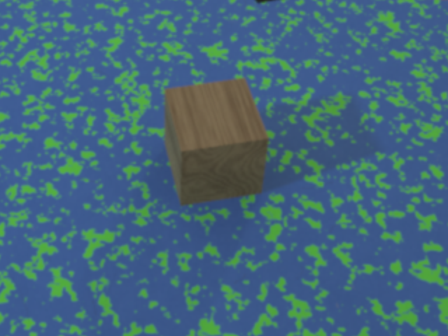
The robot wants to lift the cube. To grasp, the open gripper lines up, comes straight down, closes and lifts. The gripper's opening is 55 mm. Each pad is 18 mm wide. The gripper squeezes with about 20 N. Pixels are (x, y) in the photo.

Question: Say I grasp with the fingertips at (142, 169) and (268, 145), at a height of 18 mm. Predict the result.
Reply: It's held firmly, and lifts cleanly.
